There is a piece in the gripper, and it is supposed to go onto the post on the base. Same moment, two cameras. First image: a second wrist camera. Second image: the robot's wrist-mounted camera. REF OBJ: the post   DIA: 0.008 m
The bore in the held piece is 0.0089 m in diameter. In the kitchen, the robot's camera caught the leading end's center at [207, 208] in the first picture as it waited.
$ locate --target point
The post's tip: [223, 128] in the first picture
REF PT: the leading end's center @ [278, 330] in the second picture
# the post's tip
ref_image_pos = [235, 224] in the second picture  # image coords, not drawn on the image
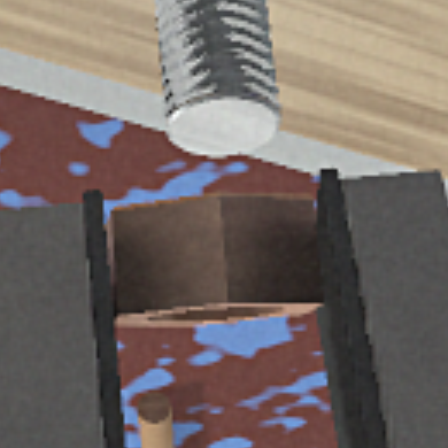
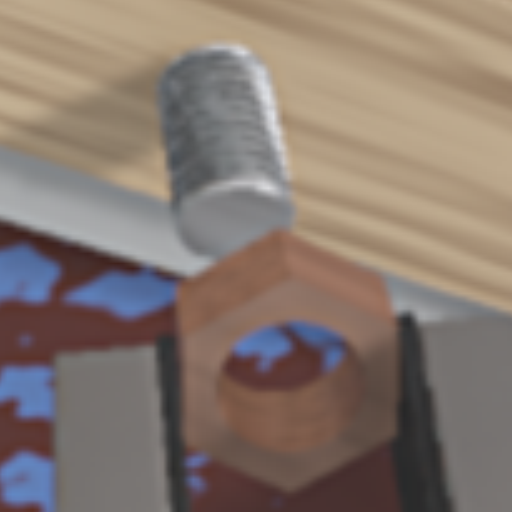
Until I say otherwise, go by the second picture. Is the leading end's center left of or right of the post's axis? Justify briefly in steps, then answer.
Leading end at [278, 330], post at [235, 224]
Gap along the axis ≈ 7.2 mm
Pushed straight on, it lands at [262, 242]
Its miss has a component of 24.2 px right
Scale that way ≈ 15.62 px/mm
Offset = 24.2 / 15.62 = 1.5 mm
Answer: right
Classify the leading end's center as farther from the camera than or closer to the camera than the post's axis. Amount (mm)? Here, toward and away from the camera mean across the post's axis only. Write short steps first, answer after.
The second picture: leading end at [278, 330], post at [235, 224]
The first picture: leading end at [207, 208], post at [223, 128]
Let g be the gap along the axis, d the offset away from the second picture's camera, and s the offset to the right in the second picture
s ≈ 1.6 mm
In the second picture it looks 6.9 mm out along the axis: 0.76 g + 0.65 d = 6.9
In the first picture it looks 5.0 mm out along the axis: 0.85 g - 0.53 d + 0.01 s = 5.0
Solving: g = 7.2 mm, d = 2.2 mm
Answer: farther, 2.2 mm
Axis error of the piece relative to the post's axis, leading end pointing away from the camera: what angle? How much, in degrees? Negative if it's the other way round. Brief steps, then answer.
If it were straight, the piece would be seen about 52° from end-on
It's seen about 30° from end-on
Its back end leans 52 - 30 = 22° closer to the camera, so its leading end points farther from the camera
Answer: 22
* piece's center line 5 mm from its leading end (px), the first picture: [213, 286]
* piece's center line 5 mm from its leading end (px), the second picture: [287, 371]
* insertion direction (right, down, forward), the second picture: [-0.09, -0.72, 0.68]
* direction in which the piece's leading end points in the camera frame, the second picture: [-0.06, -0.42, 0.91]
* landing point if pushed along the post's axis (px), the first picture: [197, 113]
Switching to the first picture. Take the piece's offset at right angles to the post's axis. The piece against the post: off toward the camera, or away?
toward the camera
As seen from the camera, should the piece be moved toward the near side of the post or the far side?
far
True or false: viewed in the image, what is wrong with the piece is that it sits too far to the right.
False
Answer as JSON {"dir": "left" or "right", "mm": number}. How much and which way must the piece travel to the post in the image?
{"dir": "right", "mm": 1.6}
